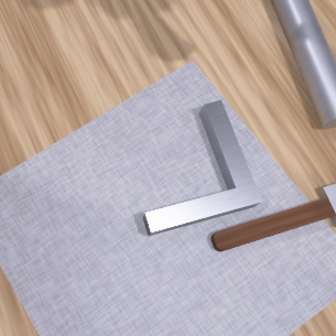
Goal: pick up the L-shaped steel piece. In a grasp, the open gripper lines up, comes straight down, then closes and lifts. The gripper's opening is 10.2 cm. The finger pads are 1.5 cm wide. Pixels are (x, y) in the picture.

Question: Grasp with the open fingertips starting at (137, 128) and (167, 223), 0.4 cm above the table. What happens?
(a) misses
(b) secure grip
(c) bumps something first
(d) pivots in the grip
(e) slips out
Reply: c
